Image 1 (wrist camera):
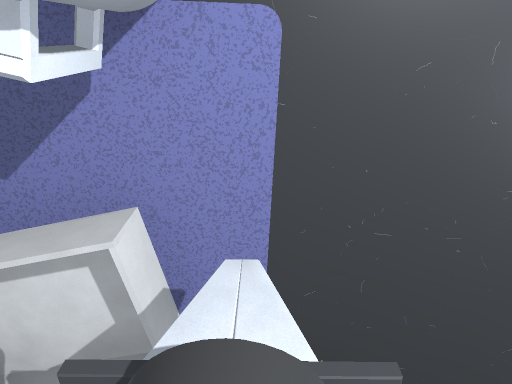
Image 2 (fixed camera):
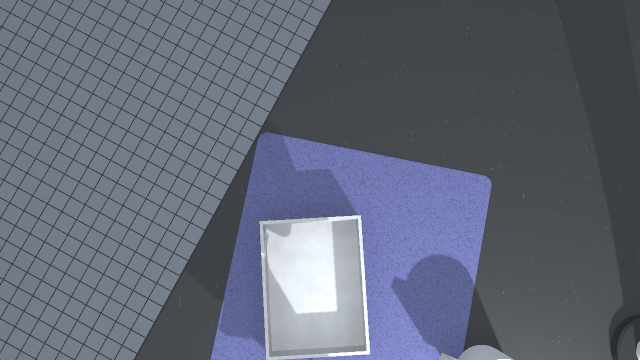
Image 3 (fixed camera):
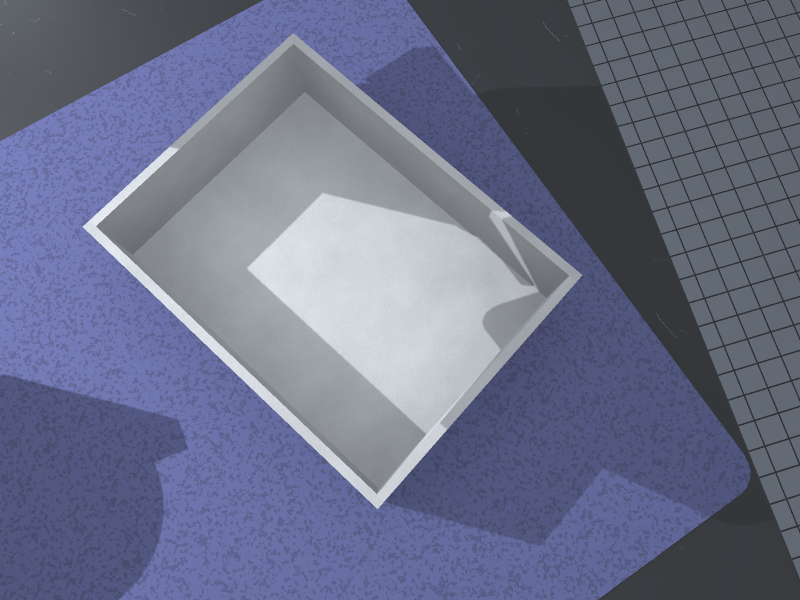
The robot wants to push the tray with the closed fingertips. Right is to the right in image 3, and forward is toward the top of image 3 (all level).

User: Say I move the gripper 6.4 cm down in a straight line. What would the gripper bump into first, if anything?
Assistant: Nothing
